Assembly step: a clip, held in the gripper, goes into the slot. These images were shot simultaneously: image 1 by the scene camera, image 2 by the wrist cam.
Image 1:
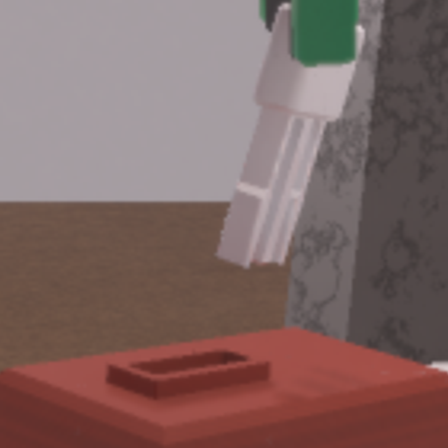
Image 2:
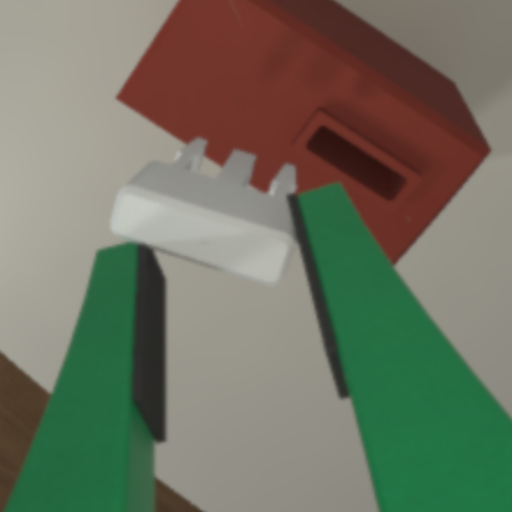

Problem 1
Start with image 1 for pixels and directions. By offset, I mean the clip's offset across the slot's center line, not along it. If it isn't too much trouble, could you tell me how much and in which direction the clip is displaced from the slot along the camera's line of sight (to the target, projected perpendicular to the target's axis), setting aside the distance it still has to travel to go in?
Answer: 22 mm away from the camera
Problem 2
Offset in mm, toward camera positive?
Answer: -22 mm
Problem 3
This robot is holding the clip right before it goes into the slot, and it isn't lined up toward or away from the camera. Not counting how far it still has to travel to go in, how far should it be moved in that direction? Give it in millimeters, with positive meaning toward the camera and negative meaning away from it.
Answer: +22 mm
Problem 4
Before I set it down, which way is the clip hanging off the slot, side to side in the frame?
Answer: Right
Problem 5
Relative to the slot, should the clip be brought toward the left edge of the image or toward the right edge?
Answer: It should be brought toward the left edge.
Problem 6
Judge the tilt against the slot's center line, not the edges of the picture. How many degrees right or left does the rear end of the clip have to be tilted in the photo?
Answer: 11° left.
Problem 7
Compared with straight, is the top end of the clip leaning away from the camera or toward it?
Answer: Away
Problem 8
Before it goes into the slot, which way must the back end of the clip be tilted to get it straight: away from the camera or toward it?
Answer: The back end must be tilted 2° toward the camera.
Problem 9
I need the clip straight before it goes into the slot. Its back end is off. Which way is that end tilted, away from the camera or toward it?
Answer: Away from the camera.
